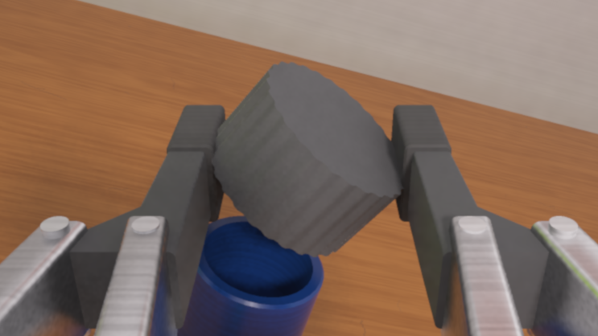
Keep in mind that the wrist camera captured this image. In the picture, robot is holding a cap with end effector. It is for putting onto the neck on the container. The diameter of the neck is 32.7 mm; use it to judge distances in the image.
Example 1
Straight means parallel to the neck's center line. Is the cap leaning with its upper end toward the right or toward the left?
Its upper end is leaning toward the right.

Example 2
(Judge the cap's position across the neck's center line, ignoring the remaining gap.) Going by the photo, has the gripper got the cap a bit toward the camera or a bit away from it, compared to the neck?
A bit away from the camera, 5 mm.

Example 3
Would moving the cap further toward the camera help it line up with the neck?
Yes
